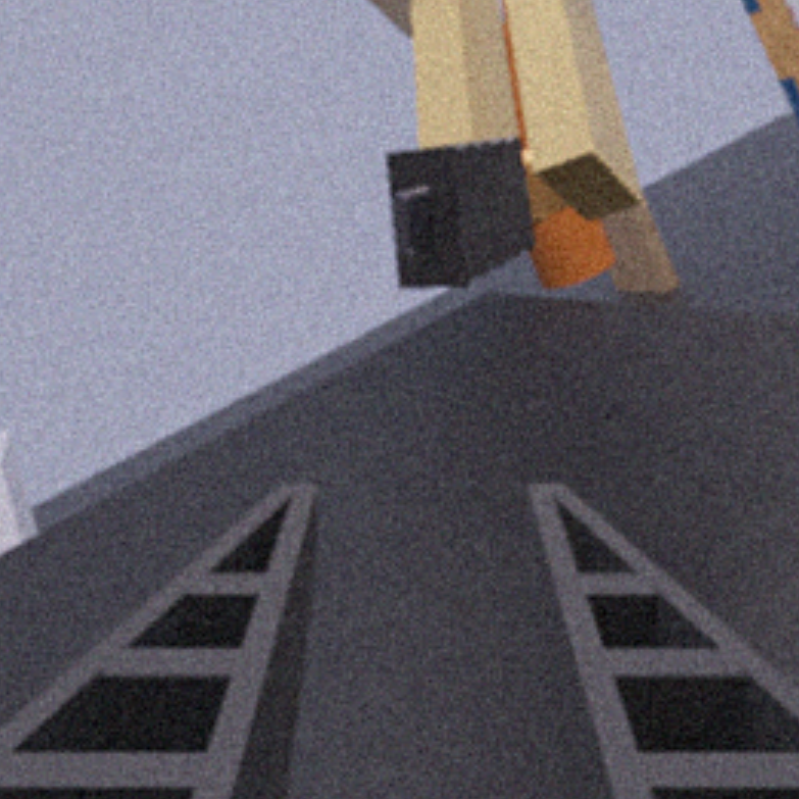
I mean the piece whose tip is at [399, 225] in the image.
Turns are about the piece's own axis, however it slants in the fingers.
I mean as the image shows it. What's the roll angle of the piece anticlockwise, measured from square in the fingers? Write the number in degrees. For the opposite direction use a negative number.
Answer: -13
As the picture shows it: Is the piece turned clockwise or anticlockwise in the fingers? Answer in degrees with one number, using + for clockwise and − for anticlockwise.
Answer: 13
